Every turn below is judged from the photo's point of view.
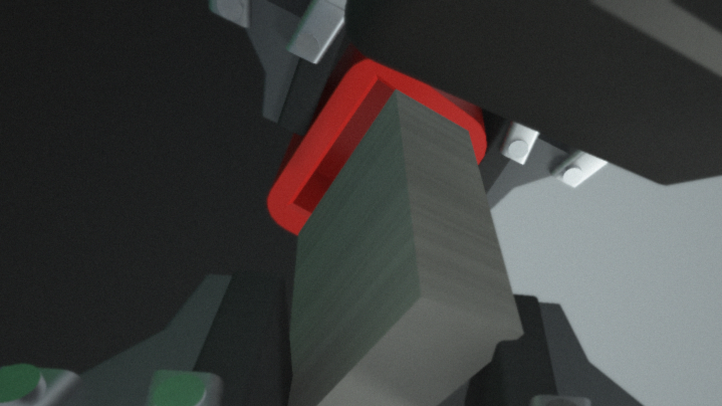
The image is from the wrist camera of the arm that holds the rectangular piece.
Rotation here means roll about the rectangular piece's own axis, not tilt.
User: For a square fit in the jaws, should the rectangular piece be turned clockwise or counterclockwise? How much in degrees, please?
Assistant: counterclockwise, 28 deg
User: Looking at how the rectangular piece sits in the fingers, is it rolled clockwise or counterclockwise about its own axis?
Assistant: clockwise
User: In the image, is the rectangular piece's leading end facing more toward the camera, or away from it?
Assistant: away
